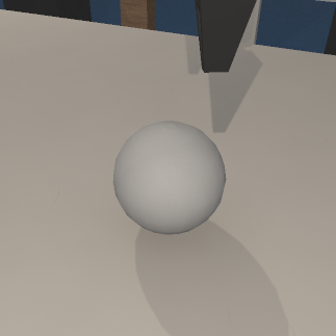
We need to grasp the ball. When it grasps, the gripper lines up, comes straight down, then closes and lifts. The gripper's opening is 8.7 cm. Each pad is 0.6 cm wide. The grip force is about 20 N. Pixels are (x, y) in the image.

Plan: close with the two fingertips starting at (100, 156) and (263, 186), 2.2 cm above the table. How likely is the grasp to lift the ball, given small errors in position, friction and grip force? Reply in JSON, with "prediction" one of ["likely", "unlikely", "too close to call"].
{"prediction": "too close to call"}
